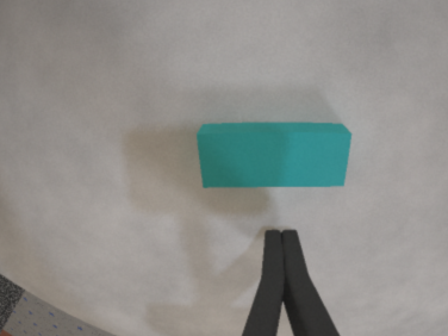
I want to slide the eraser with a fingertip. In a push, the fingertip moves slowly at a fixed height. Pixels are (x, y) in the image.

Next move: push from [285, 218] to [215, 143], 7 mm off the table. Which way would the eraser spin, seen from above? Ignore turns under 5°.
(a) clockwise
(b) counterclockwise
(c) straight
a
